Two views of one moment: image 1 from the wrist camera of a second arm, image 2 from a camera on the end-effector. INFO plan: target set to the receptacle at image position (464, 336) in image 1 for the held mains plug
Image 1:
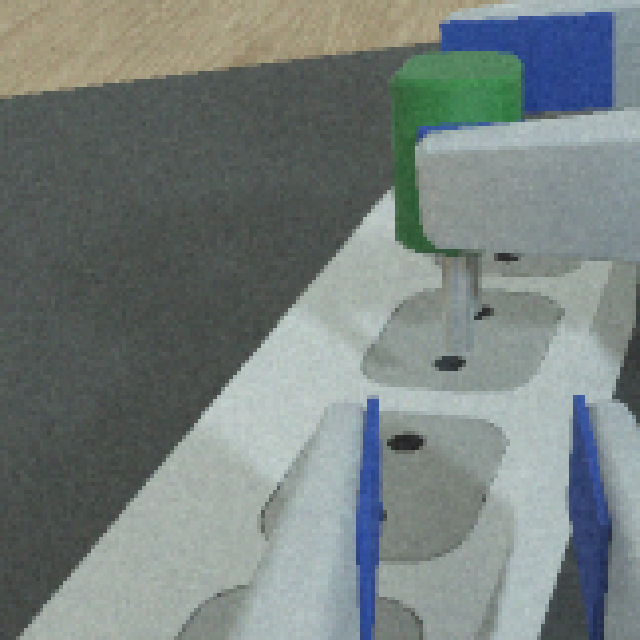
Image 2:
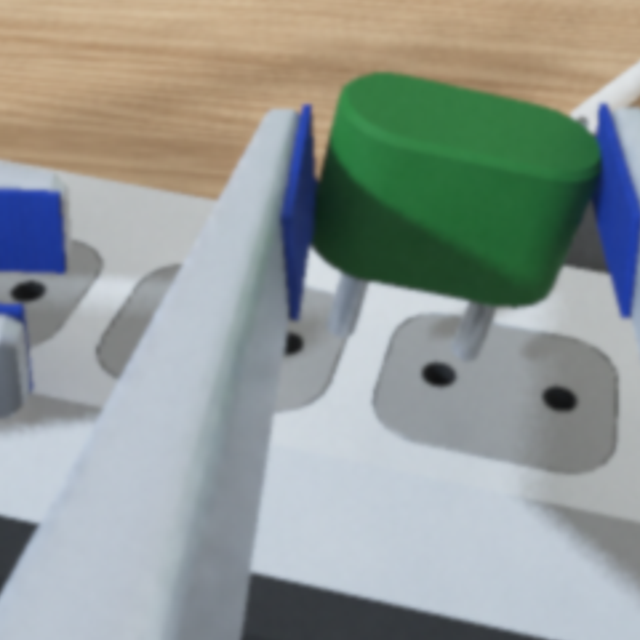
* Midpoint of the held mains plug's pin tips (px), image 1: (463, 330)
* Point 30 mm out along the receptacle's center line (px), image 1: (454, 166)
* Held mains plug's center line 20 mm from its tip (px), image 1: (461, 202)
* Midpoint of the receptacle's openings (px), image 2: (498, 386)
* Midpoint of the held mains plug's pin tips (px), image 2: (403, 341)
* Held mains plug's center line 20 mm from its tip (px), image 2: (437, 237)
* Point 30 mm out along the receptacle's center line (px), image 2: (527, 229)
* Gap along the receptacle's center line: 9.1 mm
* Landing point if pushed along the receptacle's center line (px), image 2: (397, 386)
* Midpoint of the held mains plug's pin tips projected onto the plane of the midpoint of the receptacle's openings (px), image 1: (466, 382)
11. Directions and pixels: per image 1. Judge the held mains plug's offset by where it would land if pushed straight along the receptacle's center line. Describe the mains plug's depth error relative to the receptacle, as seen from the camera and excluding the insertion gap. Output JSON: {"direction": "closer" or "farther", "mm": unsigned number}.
{"direction": "closer", "mm": 15.7}
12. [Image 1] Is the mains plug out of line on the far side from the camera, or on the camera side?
On the camera side, 15.7 mm.
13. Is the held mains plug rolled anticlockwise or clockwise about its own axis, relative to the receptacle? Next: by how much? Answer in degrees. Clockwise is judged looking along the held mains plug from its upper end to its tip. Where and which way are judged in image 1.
11 deg anticlockwise
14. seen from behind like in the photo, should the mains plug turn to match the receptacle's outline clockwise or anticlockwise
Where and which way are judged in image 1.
clockwise
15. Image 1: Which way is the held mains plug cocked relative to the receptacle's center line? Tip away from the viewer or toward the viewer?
Toward
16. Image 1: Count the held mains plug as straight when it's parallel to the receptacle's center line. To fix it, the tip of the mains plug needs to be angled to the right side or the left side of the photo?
It needs to be angled to the right side.
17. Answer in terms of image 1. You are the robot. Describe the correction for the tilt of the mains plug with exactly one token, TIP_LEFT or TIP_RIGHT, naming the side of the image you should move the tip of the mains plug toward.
TIP_RIGHT
